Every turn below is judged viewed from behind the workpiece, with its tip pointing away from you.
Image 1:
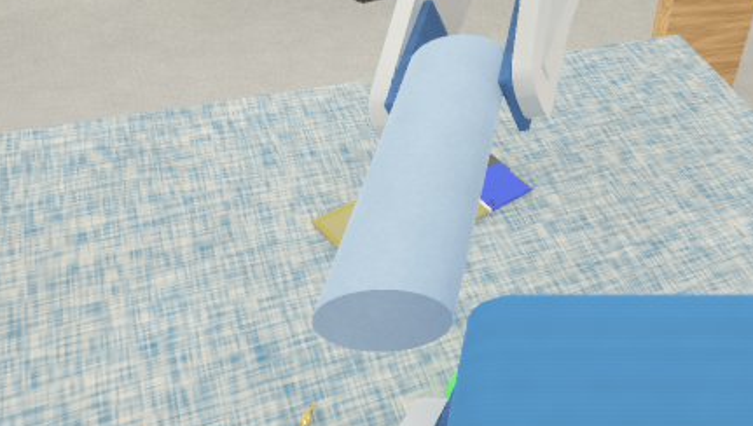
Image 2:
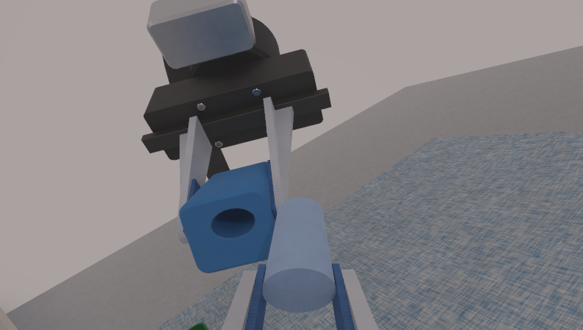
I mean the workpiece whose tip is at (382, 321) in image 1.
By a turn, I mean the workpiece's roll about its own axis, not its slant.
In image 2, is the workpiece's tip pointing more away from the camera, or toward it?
Away

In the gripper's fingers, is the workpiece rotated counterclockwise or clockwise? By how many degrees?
0°

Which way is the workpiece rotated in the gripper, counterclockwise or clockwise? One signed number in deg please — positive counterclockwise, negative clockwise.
0
